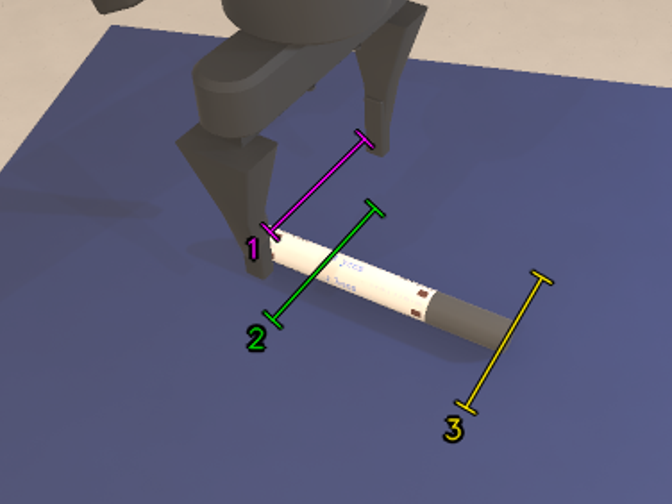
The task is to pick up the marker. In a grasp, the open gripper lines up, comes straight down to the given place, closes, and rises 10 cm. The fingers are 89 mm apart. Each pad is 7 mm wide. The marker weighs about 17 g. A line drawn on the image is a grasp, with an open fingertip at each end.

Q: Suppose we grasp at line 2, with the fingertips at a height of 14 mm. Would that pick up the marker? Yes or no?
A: No
